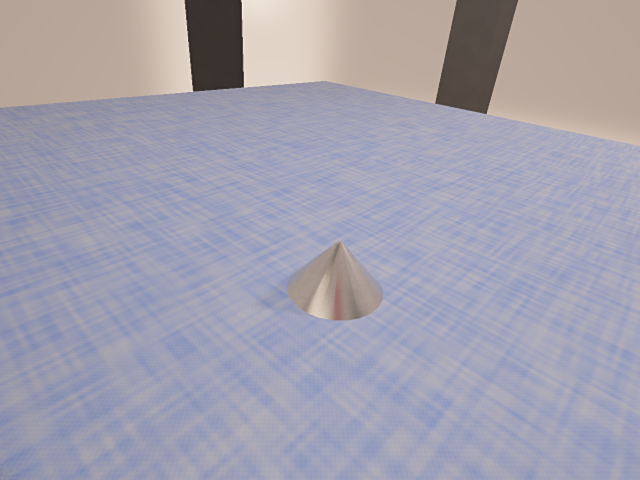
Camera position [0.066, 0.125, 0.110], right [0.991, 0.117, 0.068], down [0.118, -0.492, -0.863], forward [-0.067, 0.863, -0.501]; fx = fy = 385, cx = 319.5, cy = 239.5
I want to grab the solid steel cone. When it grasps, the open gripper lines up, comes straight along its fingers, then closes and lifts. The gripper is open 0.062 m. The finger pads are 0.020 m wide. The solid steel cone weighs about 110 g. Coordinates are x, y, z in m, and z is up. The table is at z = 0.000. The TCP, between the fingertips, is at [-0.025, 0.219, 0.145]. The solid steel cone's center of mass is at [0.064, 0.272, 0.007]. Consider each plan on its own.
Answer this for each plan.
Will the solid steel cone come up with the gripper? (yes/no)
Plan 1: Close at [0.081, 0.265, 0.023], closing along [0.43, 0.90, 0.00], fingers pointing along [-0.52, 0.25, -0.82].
no
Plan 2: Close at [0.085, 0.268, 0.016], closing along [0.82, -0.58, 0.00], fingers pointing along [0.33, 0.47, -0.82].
no
